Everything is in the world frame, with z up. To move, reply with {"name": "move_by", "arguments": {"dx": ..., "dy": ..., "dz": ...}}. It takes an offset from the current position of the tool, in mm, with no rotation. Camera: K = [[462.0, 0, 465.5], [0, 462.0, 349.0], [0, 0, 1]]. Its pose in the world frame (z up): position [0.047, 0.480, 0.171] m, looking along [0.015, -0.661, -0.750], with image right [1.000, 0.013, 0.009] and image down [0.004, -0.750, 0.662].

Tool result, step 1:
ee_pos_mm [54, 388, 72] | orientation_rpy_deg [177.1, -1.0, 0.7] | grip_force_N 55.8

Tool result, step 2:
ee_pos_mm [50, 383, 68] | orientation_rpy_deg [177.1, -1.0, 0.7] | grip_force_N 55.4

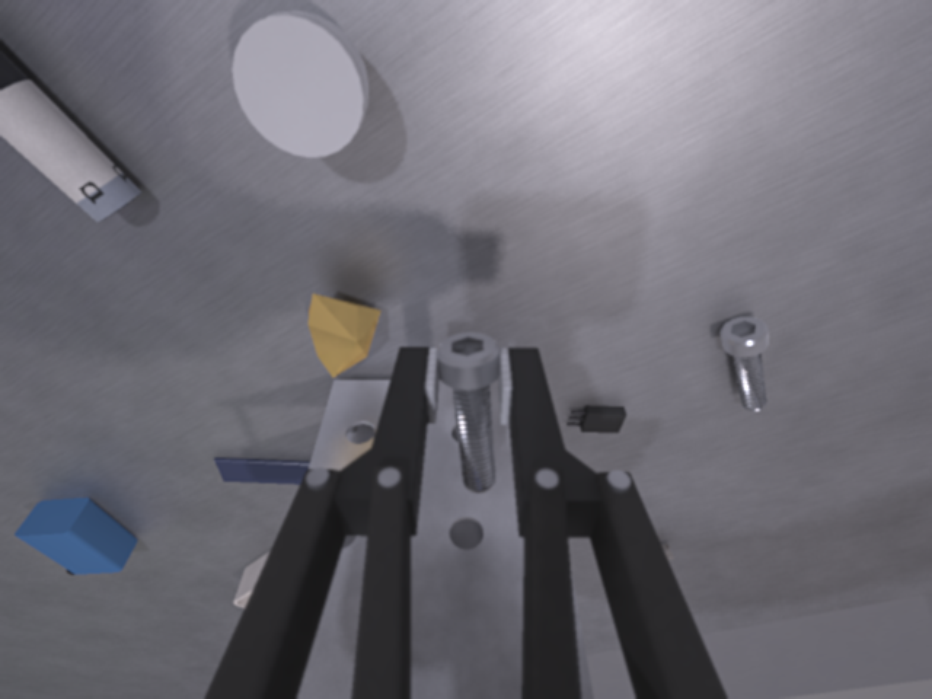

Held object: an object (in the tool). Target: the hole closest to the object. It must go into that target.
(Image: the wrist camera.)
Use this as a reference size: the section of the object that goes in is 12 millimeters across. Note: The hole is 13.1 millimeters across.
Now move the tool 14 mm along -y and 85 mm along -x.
{"name": "move_by", "arguments": {"dx": -85, "dy": -14, "dz": 0}}

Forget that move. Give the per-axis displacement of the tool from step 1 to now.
[-4, -5, -4]

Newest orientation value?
[177.1, -1.0, 0.7]
